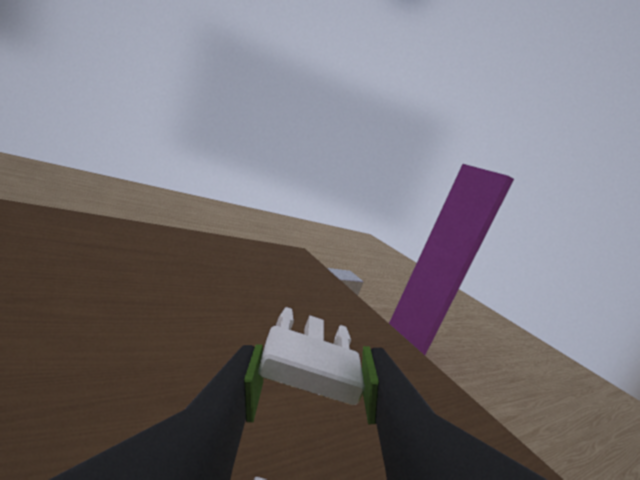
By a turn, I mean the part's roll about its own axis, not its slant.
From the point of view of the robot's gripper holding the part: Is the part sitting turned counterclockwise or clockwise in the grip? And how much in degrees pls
18.9 degrees clockwise
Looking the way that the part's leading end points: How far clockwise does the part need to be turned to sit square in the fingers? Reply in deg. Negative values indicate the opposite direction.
-18.9
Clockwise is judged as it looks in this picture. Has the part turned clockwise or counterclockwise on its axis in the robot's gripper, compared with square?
clockwise
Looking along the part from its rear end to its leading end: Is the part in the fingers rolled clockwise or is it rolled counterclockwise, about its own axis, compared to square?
clockwise
